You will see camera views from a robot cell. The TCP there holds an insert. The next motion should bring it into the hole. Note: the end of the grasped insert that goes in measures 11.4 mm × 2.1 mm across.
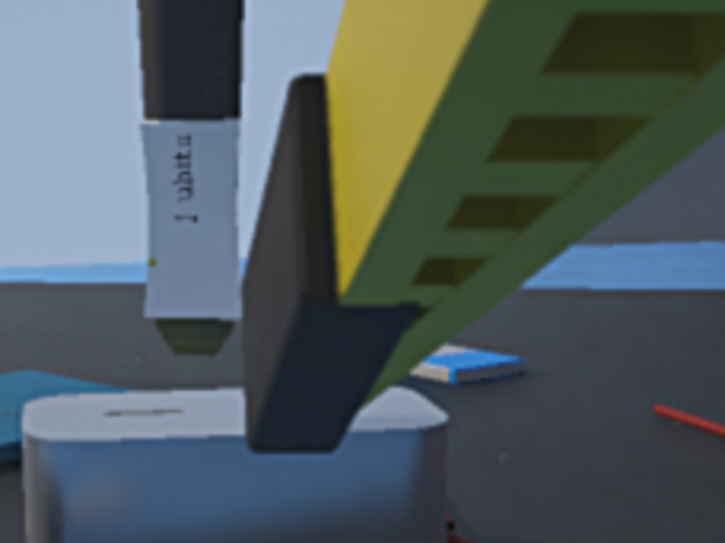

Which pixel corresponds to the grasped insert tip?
(195, 355)
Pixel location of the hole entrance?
(143, 412)
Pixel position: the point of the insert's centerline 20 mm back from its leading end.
(193, 221)
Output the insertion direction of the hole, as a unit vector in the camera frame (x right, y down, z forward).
[0.03, 0.99, 0.16]
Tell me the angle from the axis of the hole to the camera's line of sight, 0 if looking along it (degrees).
78
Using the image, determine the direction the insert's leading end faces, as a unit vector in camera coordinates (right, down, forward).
[0.03, 0.98, 0.22]
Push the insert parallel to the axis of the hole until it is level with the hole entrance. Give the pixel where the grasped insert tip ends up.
(196, 408)
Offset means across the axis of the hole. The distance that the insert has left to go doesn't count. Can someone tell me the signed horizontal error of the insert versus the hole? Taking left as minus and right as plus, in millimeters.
+8 mm
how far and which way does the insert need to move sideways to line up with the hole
8 mm left
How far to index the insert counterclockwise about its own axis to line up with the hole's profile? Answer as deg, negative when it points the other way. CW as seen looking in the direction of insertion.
+11
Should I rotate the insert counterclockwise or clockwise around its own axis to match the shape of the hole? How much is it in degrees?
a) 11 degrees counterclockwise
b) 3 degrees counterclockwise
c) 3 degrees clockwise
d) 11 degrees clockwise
a
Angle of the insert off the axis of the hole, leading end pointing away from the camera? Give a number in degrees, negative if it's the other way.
+3
